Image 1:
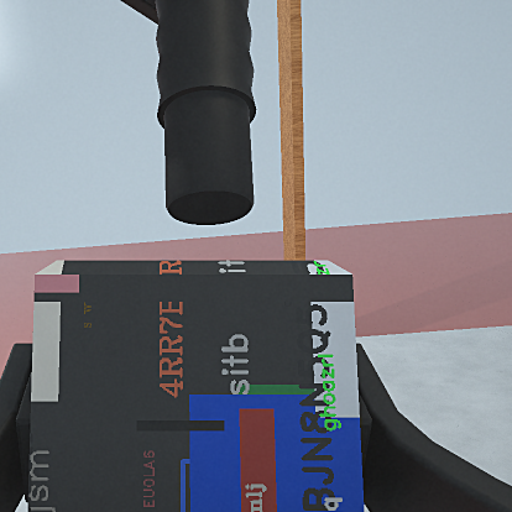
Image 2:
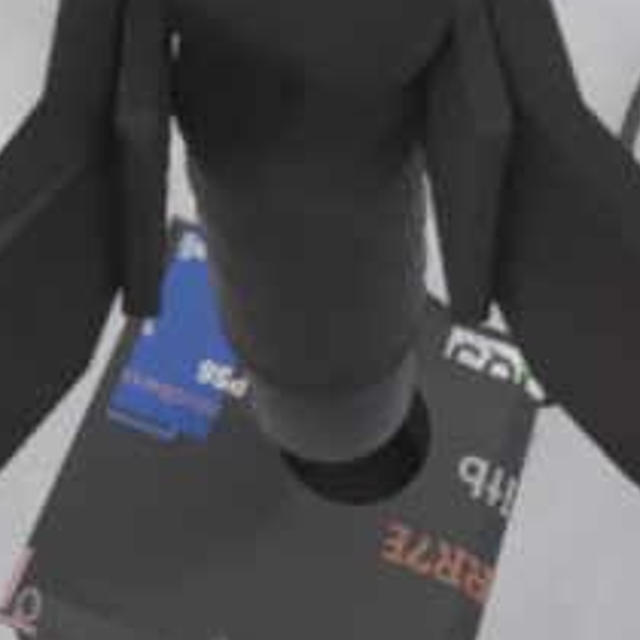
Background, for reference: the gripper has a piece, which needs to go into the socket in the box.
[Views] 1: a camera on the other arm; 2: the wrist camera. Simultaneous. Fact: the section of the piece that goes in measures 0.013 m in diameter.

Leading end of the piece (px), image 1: (209, 209)
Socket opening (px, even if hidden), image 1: (223, 281)
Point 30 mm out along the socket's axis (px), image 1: (220, 82)
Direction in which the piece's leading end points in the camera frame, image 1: [0.01, 0.97, -0.26]
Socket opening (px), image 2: (352, 426)
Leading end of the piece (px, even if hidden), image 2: (329, 383)
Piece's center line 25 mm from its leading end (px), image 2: (314, 233)
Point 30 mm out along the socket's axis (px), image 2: (382, 272)
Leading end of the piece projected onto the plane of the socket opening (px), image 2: (322, 434)
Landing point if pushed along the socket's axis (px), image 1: (210, 284)
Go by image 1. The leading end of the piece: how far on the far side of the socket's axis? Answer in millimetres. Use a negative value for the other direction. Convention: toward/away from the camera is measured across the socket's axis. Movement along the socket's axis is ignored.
2.0
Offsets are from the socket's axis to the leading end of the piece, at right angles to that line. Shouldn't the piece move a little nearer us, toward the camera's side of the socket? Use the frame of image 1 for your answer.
Yes
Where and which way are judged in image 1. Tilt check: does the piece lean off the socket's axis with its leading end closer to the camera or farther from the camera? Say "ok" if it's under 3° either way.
Closer
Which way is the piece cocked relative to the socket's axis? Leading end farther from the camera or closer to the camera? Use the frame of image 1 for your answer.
Closer
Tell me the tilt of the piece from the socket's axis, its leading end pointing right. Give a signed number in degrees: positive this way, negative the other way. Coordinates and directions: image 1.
1
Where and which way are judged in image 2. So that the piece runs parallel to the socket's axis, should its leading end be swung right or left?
Left
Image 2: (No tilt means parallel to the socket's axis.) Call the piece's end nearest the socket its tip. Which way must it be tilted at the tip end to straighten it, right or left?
left
